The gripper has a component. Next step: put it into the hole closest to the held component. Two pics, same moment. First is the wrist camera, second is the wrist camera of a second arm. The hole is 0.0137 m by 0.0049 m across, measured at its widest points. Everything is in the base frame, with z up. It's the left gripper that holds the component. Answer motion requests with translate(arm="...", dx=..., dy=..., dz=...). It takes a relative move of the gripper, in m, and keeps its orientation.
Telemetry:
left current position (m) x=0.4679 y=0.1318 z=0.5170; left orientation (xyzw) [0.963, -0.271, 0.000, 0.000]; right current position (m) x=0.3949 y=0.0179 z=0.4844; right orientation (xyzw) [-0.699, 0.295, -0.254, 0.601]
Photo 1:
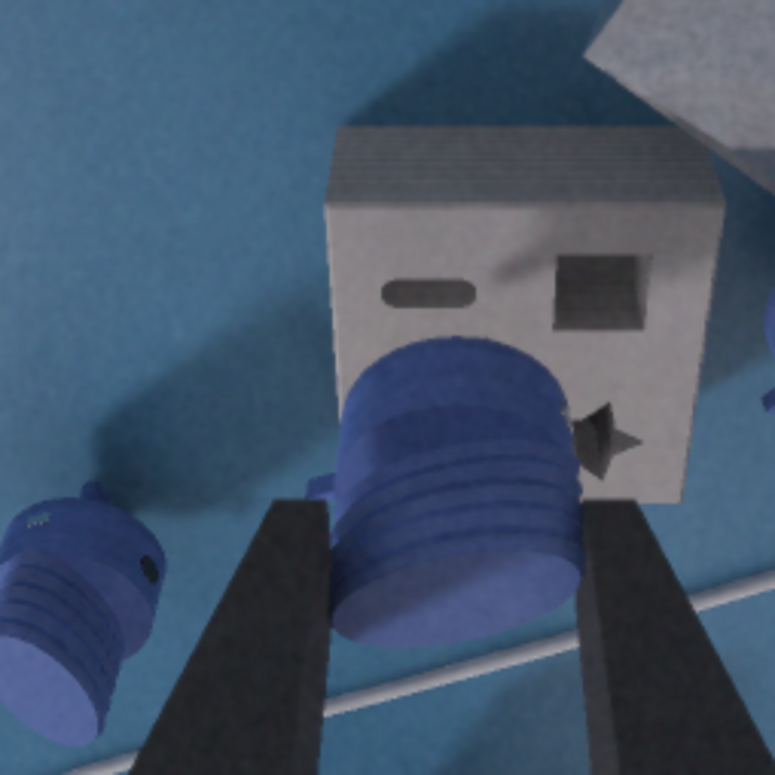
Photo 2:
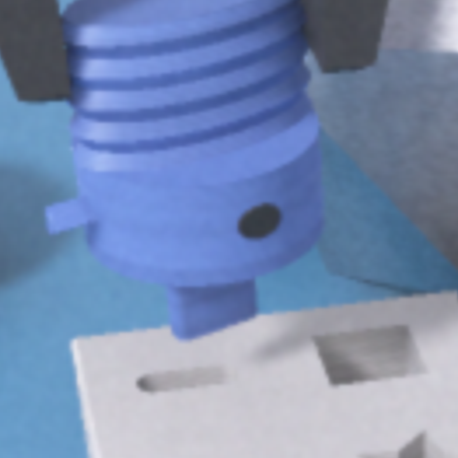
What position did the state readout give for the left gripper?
x=0.4679 y=0.1318 z=0.5170
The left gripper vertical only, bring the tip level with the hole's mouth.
translate(arm="left", dx=0.0000, dy=0.0000, dz=-0.0095)
